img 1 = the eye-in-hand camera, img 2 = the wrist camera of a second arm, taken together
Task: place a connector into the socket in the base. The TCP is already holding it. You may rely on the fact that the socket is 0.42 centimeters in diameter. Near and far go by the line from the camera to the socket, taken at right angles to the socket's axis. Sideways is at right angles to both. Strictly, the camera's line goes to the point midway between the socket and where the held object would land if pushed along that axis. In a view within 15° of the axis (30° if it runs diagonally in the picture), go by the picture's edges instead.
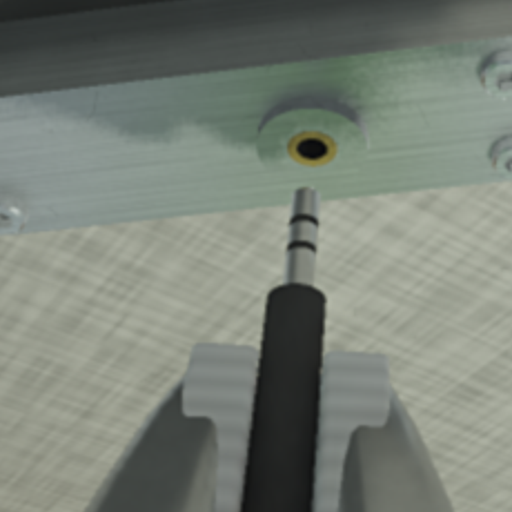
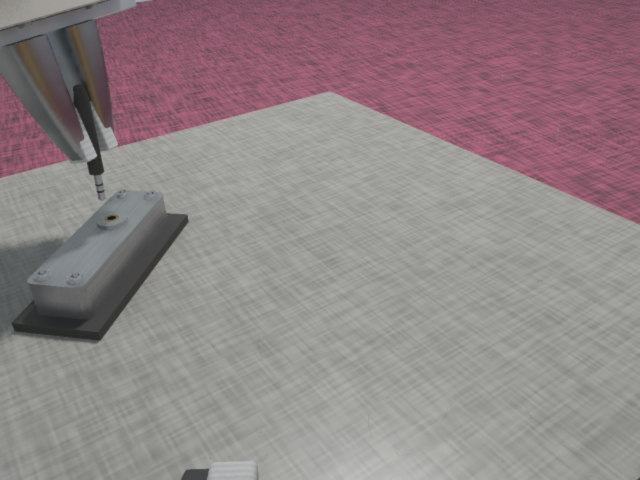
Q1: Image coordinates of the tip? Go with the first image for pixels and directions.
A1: (306, 192)

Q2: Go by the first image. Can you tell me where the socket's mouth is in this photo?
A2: (312, 148)

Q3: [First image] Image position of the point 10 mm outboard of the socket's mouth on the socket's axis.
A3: (306, 210)

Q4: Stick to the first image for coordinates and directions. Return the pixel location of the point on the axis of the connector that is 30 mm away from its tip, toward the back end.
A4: (281, 454)

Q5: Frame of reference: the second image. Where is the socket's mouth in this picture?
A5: (111, 218)

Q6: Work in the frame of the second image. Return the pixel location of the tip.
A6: (102, 199)

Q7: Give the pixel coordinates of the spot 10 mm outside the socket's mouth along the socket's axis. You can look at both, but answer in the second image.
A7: (106, 199)

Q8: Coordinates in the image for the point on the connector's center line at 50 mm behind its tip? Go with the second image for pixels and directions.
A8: (80, 95)

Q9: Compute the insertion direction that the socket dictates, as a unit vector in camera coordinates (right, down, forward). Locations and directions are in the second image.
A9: [0.04, 0.85, 0.53]

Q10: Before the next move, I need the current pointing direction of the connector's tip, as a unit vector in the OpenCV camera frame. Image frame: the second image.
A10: [-0.01, 0.83, 0.55]

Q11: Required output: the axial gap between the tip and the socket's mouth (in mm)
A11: 9.7 mm

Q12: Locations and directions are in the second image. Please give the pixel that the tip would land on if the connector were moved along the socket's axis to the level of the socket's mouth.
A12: (107, 217)

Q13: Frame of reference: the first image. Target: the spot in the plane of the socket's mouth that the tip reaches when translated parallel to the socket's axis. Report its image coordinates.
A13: (312, 133)

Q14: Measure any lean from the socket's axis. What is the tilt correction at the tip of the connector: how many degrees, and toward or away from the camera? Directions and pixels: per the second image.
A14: 3° toward the camera

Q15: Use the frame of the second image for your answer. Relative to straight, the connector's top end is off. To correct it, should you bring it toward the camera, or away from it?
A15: away

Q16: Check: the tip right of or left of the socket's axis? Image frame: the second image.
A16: Left

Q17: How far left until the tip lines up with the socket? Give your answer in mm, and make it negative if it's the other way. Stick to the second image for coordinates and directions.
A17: -1.9

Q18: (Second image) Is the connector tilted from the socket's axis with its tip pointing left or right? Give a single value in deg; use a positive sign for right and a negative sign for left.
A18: -2

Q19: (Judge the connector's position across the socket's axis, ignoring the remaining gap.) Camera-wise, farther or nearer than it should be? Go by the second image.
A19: Farther
